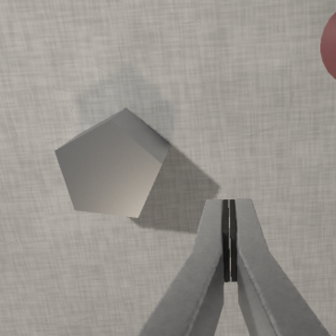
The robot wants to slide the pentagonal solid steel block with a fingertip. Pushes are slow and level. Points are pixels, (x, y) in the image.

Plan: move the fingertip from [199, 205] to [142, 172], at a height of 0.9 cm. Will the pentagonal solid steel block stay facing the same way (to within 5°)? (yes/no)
yes
